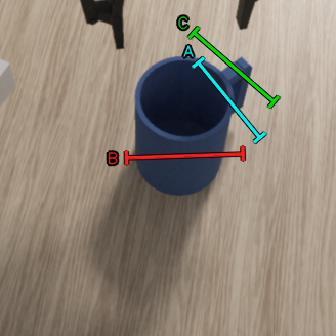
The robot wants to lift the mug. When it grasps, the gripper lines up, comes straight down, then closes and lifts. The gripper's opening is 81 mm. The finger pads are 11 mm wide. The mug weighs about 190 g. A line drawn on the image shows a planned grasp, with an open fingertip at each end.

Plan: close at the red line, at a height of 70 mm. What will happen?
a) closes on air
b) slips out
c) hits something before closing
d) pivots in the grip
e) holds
b
